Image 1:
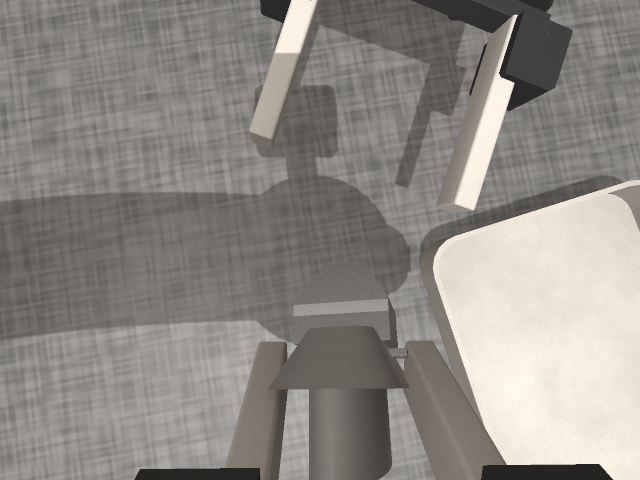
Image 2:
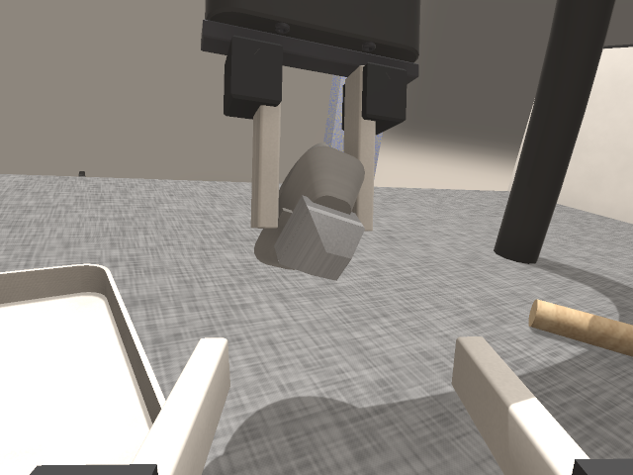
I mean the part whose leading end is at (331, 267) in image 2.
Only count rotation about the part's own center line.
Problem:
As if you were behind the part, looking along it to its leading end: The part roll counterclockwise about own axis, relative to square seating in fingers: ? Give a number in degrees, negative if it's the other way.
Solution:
16
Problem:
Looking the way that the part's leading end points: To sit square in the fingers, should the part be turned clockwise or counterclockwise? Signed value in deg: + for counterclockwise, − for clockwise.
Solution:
-16
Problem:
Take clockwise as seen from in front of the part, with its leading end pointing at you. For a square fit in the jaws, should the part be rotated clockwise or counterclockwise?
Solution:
Counterclockwise
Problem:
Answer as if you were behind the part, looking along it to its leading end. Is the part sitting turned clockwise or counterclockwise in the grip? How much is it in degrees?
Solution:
Counterclockwise, 16°
